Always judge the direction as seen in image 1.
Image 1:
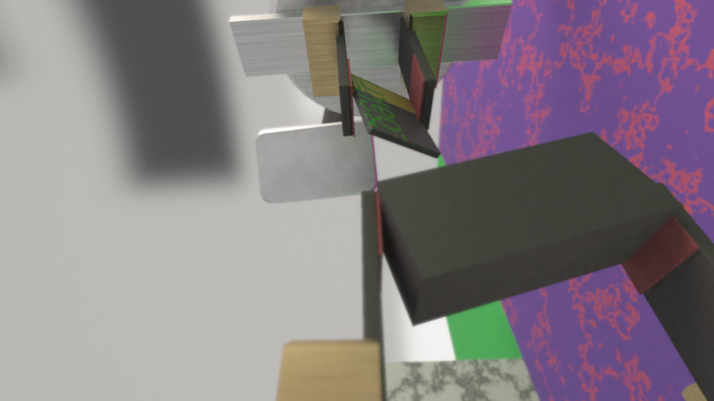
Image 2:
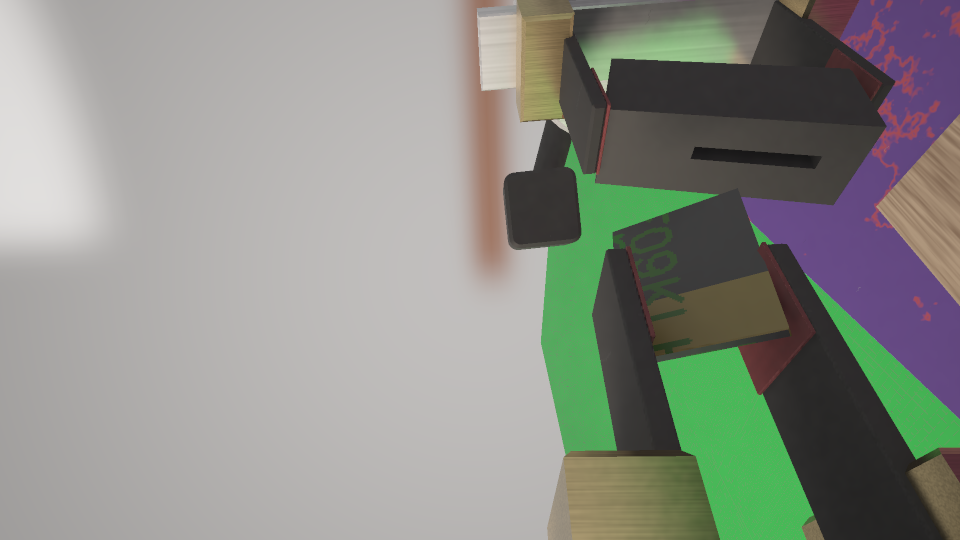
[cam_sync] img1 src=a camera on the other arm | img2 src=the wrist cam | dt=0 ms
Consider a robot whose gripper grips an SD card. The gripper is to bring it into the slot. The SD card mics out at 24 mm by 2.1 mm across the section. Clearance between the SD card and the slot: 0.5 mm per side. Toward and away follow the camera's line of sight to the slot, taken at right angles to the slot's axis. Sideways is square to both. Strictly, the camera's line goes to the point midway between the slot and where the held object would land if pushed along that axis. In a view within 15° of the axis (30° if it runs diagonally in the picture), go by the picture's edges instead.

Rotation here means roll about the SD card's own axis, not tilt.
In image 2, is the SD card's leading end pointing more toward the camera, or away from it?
Away

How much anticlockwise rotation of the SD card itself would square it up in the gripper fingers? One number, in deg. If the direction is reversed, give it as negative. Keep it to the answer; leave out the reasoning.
+32

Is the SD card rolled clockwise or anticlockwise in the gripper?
Clockwise
